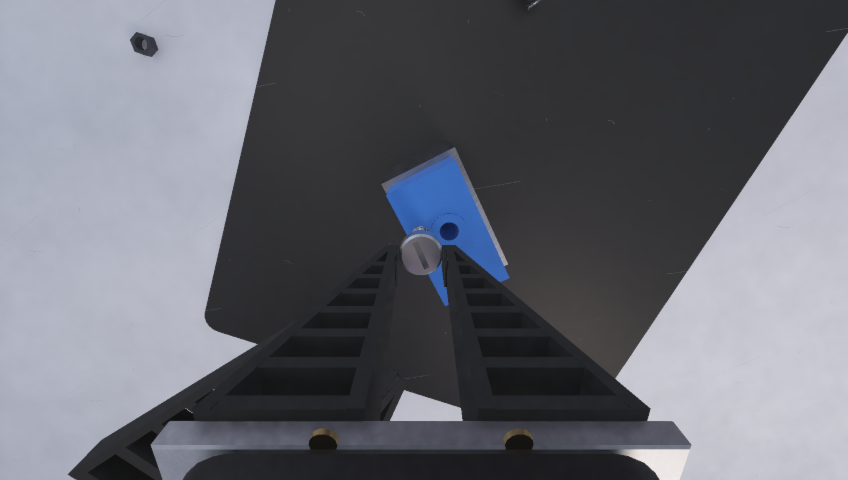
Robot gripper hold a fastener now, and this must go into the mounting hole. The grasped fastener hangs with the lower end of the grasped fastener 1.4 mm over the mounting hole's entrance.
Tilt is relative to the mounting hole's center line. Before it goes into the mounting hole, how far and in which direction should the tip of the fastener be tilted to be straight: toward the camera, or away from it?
4.3° toward the camera
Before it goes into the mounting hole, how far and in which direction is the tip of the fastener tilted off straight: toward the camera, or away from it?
4.3° away from the camera
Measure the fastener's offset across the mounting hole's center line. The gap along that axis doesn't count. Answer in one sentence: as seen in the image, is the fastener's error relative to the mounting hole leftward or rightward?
Its error is leftward.
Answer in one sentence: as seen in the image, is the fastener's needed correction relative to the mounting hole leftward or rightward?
Its needed correction is rightward.
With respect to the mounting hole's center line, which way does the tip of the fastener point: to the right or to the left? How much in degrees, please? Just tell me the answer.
0.7 degrees left
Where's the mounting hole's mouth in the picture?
(449, 231)
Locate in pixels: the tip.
(420, 234)
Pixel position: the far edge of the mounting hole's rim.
(450, 240)
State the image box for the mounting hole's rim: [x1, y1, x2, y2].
[439, 222, 458, 240]
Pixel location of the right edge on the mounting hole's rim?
(458, 230)
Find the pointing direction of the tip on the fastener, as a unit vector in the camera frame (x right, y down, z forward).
[0.00, -0.24, 0.97]
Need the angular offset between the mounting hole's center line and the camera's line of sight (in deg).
18.1
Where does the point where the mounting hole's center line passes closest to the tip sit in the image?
(449, 232)
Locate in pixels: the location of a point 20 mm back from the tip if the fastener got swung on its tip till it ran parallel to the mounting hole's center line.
(420, 247)
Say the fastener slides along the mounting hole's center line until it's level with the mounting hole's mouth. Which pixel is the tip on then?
(420, 234)
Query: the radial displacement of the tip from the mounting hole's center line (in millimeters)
15.4
